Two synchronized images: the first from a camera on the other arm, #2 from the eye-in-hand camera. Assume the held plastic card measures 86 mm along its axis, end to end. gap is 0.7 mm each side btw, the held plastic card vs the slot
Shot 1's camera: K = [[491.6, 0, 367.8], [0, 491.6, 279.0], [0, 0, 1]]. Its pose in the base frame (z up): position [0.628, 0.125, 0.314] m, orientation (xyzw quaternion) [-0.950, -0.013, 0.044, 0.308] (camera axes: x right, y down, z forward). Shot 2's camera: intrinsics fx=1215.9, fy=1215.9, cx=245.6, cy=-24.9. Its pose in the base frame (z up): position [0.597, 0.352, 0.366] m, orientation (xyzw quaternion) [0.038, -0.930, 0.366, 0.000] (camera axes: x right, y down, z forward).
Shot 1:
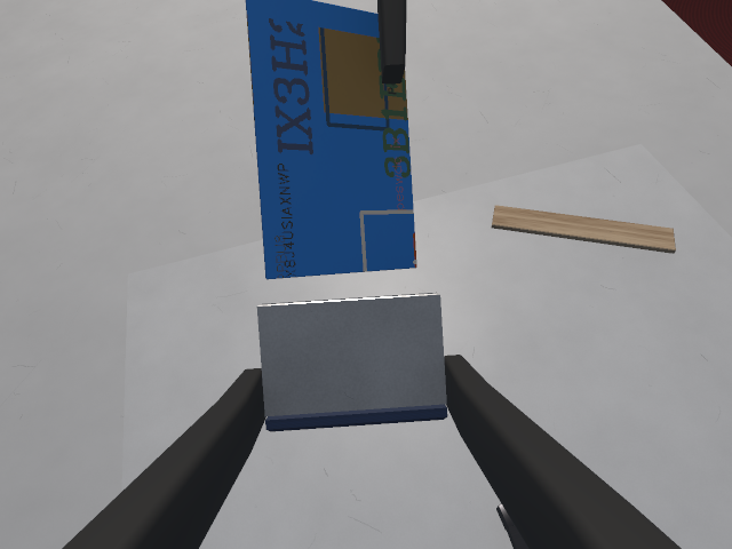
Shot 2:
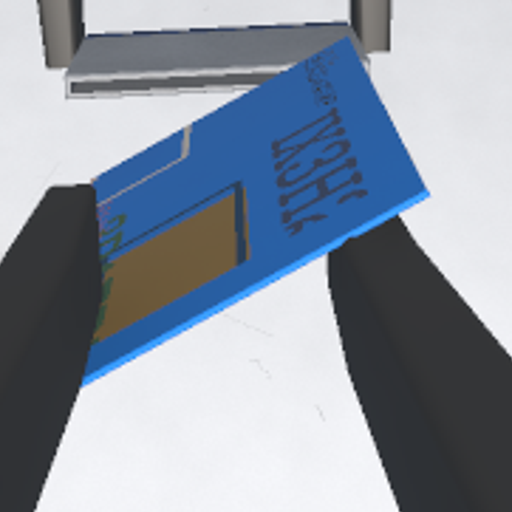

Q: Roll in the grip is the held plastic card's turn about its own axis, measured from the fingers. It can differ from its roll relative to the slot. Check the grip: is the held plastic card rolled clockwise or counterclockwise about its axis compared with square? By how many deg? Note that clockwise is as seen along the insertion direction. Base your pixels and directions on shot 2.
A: counterclockwise, 27°

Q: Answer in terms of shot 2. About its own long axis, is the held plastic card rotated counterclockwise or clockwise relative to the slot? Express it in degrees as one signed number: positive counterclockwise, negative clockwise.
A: 27

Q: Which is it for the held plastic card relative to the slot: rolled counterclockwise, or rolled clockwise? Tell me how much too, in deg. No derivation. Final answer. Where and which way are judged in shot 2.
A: counterclockwise, 27°

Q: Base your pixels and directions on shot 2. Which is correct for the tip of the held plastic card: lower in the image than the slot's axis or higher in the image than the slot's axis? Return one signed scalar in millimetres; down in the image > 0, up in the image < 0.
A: 3.6

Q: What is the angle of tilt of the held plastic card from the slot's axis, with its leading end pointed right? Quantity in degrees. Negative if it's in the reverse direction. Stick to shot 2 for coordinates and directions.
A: 0
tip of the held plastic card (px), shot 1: (347,273)
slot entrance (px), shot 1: (349,298)
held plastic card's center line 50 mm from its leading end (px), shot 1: (336,118)
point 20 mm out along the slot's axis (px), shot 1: (344,235)
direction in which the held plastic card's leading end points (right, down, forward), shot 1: [0.06, 1.00, 0.04]
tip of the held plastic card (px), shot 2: (219,109)
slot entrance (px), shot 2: (217,80)
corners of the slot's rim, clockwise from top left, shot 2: (71,81), (363,67), (363,79), (72,93)
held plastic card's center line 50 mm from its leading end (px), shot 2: (219,201)
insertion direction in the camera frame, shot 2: [-0.02, -0.15, 0.99]
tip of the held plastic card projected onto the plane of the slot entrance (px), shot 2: (219,98)
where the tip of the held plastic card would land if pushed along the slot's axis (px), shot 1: (348,297)
